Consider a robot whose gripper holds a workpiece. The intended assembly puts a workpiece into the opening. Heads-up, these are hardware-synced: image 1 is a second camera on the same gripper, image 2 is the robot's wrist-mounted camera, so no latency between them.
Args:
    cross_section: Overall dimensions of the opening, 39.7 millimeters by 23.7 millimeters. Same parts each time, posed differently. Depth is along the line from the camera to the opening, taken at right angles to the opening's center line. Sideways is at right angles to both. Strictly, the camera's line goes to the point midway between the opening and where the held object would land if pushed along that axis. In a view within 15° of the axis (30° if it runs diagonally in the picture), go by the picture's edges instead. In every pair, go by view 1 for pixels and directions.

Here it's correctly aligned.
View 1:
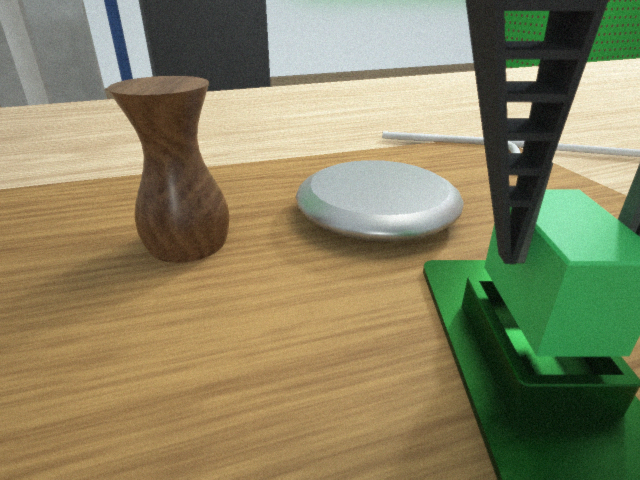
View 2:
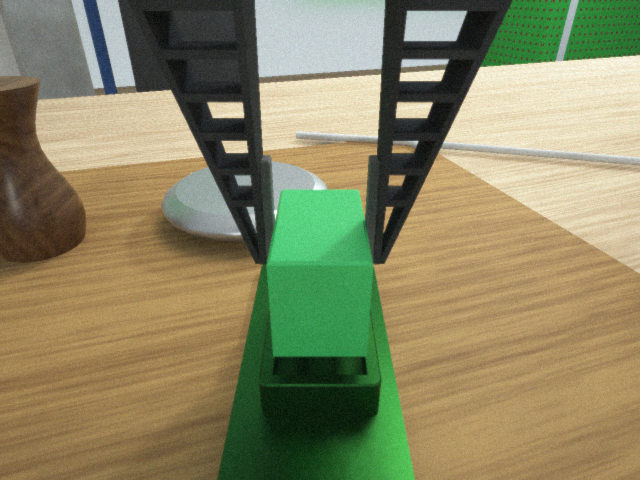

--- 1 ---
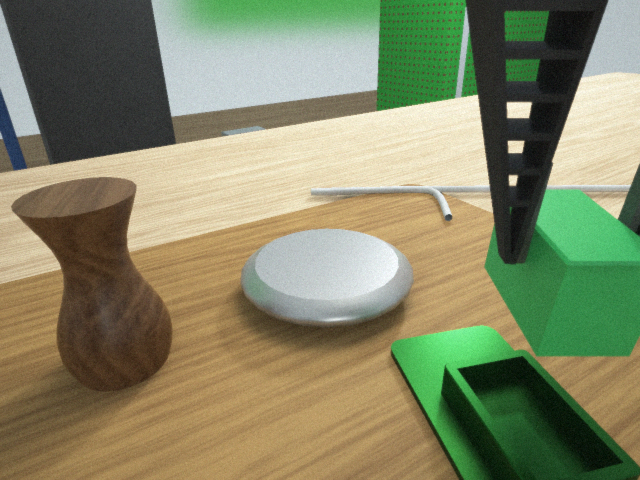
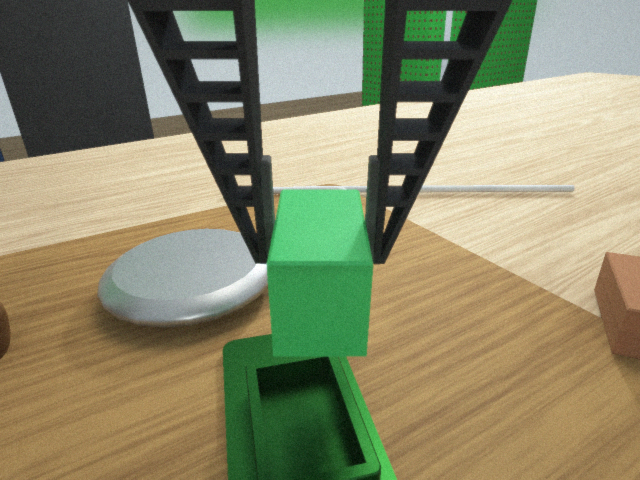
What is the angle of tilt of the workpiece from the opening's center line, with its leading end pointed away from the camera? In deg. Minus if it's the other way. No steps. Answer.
+2.4
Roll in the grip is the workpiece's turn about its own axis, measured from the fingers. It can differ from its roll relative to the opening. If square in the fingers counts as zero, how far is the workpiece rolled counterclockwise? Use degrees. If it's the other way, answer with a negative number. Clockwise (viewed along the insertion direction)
0.0
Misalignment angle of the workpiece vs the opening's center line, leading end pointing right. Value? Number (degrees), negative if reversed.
-3.0

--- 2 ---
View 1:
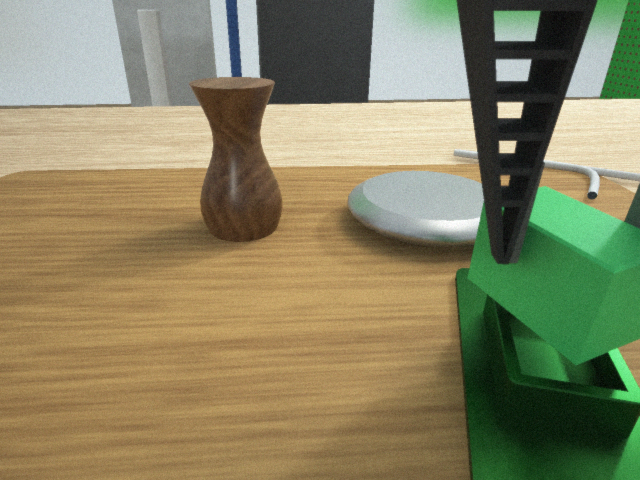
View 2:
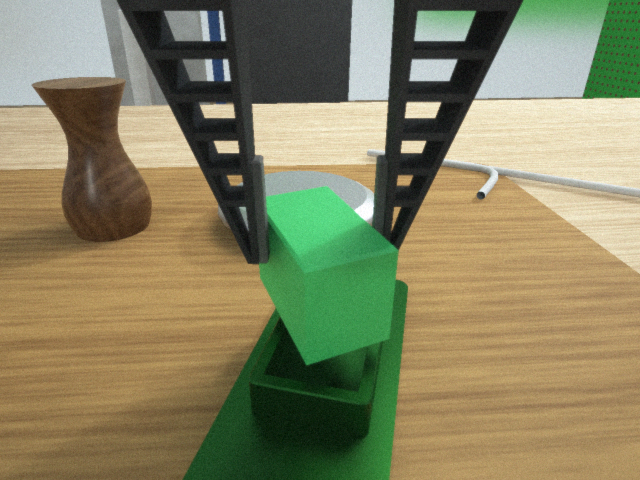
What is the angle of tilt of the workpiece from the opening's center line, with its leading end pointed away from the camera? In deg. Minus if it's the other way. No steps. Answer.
+2.6
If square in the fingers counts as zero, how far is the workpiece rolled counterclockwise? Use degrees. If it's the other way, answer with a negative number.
+23.2
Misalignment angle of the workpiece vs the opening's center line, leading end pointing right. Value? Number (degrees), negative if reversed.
-1.0

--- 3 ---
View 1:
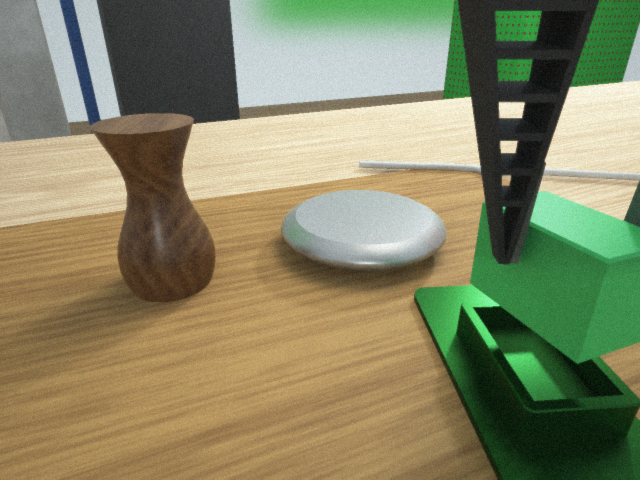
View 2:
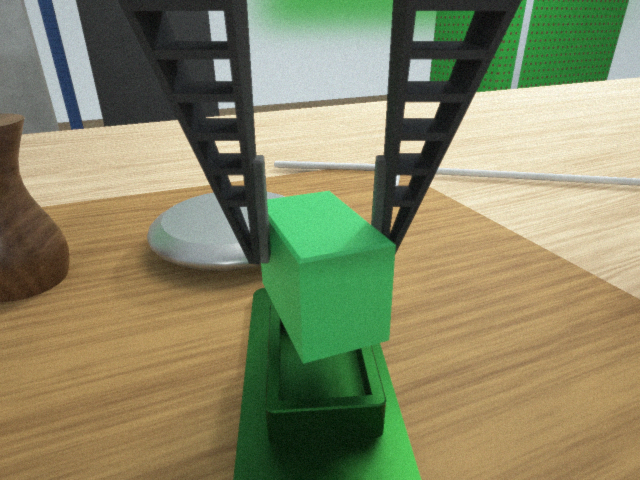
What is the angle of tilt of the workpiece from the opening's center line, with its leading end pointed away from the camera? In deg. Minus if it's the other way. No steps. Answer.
-0.6
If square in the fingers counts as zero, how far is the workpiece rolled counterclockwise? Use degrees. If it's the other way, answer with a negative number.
+20.8
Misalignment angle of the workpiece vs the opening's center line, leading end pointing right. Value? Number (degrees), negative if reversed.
+1.1

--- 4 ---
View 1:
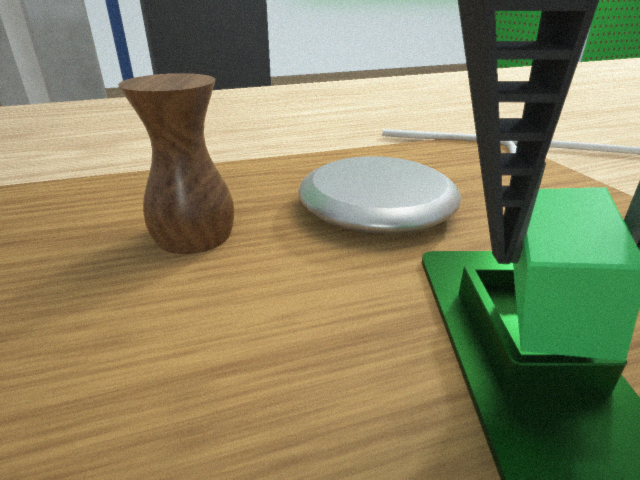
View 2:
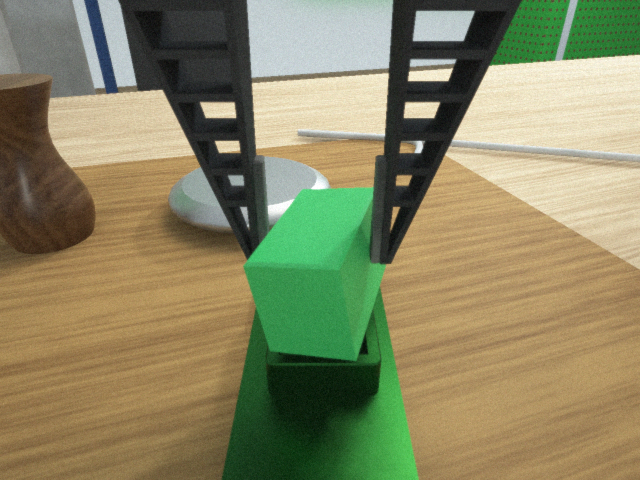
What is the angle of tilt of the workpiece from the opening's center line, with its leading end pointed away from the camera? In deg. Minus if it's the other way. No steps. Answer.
+5.6
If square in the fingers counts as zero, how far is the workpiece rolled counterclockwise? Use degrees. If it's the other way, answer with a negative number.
-17.8
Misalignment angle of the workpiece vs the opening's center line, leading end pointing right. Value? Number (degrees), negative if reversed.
+8.2
